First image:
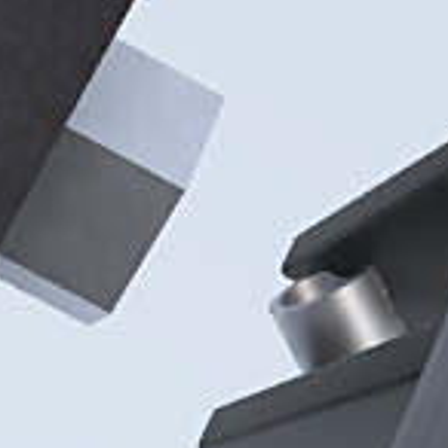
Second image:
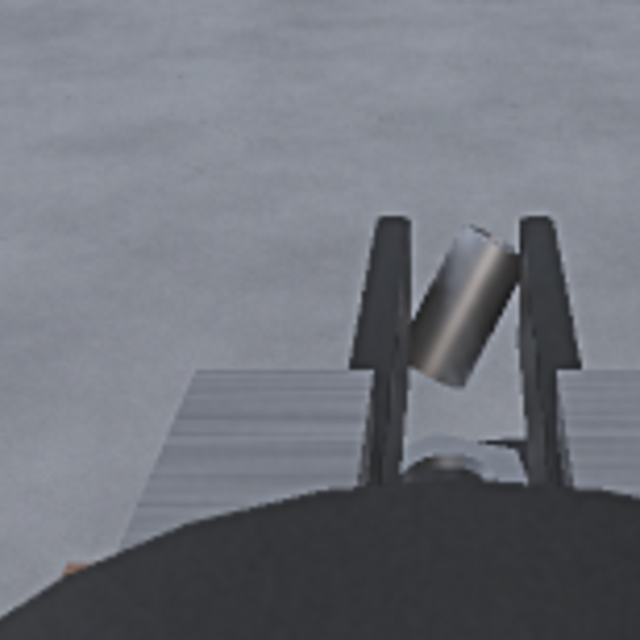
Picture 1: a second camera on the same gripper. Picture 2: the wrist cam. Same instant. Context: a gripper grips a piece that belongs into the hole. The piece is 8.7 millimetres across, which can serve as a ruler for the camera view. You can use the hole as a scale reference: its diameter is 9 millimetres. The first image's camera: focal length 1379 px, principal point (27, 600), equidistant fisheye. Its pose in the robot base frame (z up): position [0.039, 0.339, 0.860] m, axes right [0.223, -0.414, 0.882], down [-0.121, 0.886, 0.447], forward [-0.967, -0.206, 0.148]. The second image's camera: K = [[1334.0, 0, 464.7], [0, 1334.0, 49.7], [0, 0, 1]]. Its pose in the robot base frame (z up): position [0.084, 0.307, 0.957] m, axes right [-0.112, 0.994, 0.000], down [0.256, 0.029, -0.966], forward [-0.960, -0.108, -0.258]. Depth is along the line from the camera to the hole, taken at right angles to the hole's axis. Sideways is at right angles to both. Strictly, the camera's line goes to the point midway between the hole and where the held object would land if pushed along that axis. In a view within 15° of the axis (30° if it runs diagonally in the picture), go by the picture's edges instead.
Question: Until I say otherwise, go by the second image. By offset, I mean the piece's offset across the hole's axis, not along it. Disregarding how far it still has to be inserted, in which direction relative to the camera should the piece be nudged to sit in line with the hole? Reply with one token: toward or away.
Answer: toward
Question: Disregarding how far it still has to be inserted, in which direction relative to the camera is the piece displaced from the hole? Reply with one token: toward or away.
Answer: away
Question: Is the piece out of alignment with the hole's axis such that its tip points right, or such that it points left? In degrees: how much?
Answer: 28 degrees left
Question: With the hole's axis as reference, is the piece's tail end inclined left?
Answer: No
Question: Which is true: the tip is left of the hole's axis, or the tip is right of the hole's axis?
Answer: Left
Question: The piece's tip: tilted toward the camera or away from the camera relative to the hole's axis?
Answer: Toward
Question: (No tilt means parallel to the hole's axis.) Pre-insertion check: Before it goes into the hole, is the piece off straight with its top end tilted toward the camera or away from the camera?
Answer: Its top end is tilted 17° away from the camera.
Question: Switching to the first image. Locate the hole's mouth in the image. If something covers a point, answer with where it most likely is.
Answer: (154, 214)
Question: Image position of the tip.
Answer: (319, 284)
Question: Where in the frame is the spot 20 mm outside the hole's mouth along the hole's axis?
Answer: (385, 346)
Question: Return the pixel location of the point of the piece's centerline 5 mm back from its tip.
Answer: (348, 340)
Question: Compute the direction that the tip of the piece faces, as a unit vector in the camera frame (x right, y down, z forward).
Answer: [-0.50, -0.80, -0.34]
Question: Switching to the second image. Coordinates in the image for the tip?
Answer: (429, 369)
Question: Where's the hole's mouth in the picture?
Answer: (448, 481)
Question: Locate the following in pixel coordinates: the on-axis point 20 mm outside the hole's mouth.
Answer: (447, 320)
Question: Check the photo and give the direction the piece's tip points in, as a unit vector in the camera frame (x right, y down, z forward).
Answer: [-0.46, 0.88, -0.04]
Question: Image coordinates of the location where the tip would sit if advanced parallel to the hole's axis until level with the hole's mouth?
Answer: (430, 476)
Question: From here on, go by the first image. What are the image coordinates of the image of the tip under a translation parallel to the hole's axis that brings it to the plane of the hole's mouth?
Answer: (163, 195)
